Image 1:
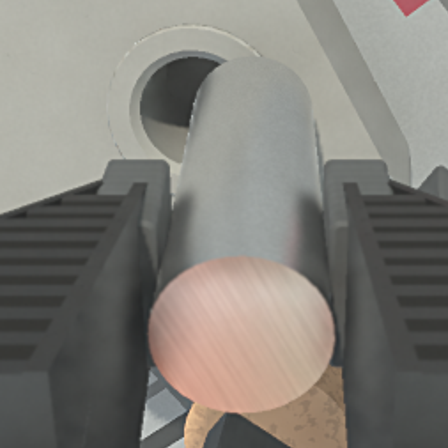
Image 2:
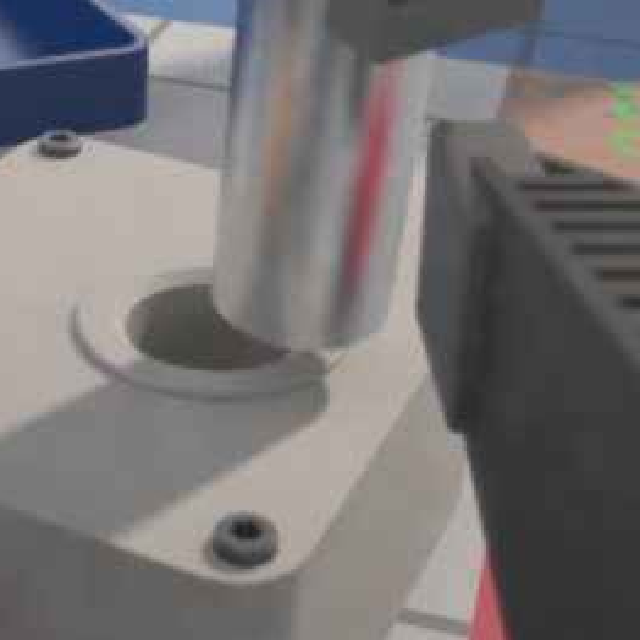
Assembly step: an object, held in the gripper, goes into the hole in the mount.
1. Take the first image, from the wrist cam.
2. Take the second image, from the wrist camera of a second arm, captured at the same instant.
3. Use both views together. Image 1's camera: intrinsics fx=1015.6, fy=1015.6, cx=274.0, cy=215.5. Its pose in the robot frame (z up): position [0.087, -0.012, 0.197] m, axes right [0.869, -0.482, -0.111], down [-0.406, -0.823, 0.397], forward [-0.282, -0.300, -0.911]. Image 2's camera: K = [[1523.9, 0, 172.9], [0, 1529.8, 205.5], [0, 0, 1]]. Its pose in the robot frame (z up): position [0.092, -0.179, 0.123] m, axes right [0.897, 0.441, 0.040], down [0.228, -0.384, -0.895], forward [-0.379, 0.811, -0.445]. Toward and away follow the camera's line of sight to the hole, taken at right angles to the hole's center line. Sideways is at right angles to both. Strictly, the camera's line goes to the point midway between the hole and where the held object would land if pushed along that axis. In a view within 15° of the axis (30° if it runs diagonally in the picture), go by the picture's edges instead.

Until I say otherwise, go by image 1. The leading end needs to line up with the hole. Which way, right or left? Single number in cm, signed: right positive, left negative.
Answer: -0.83

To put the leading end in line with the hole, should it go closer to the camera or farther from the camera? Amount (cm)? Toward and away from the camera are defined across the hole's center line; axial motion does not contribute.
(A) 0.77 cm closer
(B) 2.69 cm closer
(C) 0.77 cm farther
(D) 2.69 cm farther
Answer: C

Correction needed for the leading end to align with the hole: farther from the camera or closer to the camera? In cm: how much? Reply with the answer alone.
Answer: 0.77 cm farther

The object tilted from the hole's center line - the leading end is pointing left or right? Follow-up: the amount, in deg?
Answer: 7 degrees left

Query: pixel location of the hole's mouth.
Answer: [195, 116]

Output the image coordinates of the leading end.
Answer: [253, 113]

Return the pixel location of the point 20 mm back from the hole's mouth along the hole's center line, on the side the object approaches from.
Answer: [170, 156]

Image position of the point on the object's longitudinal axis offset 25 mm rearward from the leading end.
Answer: [249, 177]

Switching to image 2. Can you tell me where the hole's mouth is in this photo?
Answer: [212, 316]

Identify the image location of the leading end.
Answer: [300, 294]

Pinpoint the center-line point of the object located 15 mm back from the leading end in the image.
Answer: [316, 173]

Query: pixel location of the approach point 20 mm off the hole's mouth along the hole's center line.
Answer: [221, 153]

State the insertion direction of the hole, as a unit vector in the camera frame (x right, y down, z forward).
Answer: [-0.04, 0.89, 0.44]

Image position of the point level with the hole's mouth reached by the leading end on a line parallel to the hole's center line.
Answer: [295, 353]

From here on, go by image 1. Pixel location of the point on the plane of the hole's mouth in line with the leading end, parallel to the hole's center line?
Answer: [258, 100]
